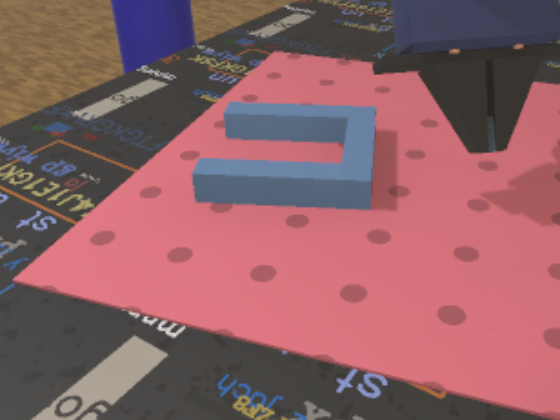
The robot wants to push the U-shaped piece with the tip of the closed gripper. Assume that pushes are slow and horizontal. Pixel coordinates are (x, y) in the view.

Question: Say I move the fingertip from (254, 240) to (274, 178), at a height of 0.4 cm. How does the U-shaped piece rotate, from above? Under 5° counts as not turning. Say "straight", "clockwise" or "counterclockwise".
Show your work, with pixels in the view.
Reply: In the view, it goes mostly up.
The center of mass is at (308, 151). Projected to the push's height, it's at (308, 159).
The push's line passes left of the center of mass.
Pushing up, left of the center of mass, turns it clockwise.
Answer: clockwise
